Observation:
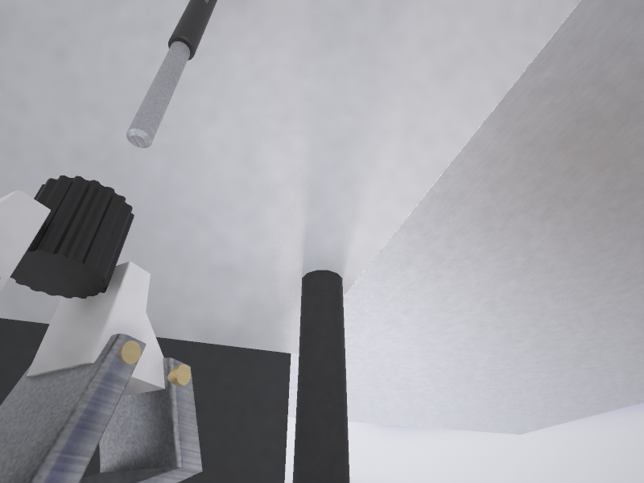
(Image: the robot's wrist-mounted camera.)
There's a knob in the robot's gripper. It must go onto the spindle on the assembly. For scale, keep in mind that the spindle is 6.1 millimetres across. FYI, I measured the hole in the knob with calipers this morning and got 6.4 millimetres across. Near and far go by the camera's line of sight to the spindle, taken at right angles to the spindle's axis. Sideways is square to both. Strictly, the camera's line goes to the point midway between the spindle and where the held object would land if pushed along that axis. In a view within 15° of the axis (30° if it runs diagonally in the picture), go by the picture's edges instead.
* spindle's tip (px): [137, 141]
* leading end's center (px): [89, 205]
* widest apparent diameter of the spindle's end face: 17 px
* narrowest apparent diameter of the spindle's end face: 11 px
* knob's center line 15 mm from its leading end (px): [63, 259]
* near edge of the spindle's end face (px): [140, 136]
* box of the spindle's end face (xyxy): [129, 135, 145, 147]
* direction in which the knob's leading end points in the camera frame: [-0.01, -0.80, 0.60]
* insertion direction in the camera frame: [0.00, -0.79, 0.61]
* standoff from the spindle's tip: 18.0 mm
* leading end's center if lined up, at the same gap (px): [113, 192]
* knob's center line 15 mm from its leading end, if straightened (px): [62, 258]
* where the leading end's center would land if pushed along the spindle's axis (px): [115, 154]
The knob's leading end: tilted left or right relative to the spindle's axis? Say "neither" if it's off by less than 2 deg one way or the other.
neither
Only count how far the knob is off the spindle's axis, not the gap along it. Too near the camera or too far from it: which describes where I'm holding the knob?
Too far from it.
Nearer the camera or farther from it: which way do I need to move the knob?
Nearer the camera.
